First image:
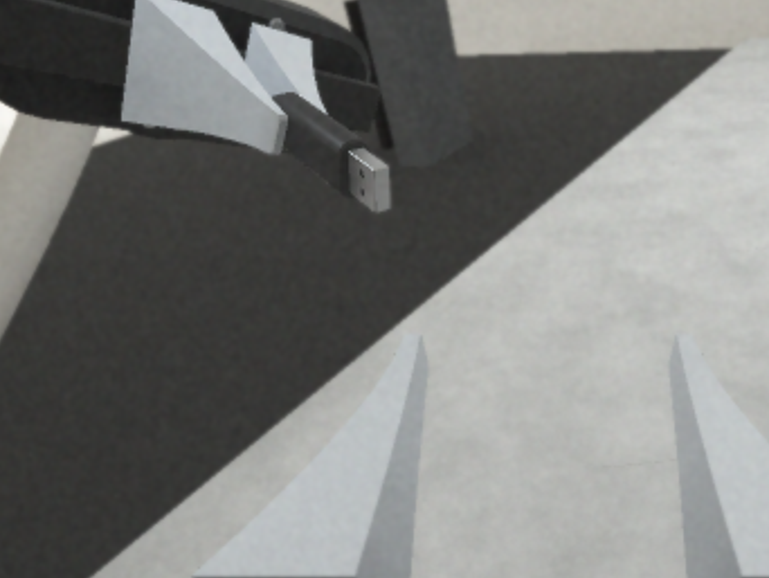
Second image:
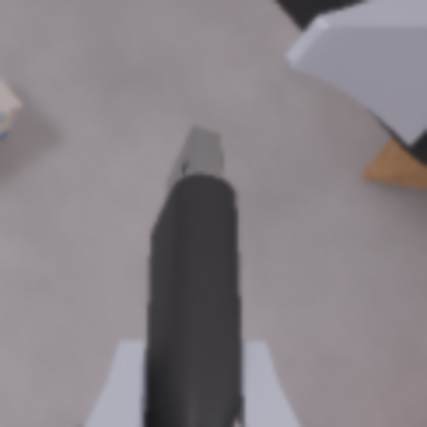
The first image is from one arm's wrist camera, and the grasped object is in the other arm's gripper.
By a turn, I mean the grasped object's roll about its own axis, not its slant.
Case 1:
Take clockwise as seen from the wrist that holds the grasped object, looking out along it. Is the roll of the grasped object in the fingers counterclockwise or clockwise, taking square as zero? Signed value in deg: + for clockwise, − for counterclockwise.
20

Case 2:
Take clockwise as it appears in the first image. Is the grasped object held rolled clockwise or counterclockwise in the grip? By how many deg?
Counterclockwise, 20 degrees
